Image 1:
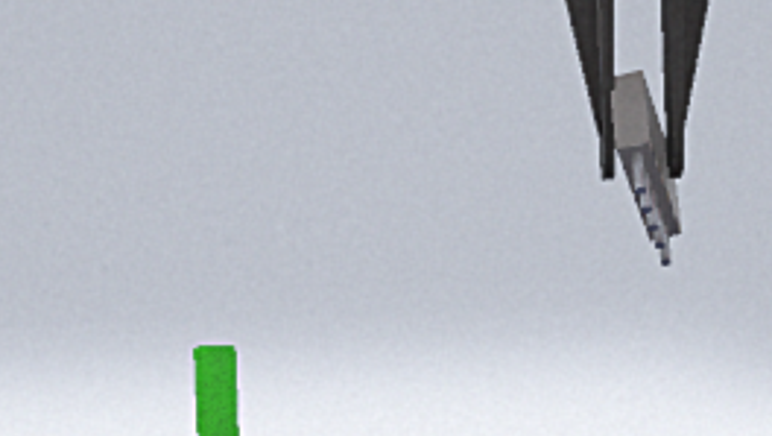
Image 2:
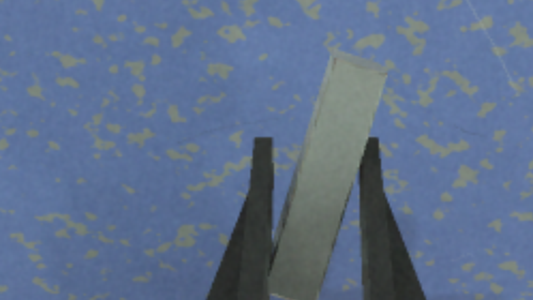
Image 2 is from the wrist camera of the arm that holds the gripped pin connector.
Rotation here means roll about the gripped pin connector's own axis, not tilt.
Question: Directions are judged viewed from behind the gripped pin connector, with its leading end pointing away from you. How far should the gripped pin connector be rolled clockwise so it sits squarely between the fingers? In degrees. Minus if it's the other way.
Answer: -17.5
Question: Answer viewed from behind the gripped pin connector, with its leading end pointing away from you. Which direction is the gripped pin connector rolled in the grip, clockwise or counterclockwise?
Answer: clockwise
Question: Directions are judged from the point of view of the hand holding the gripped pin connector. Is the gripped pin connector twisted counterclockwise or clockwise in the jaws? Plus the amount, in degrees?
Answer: clockwise, 17.5°
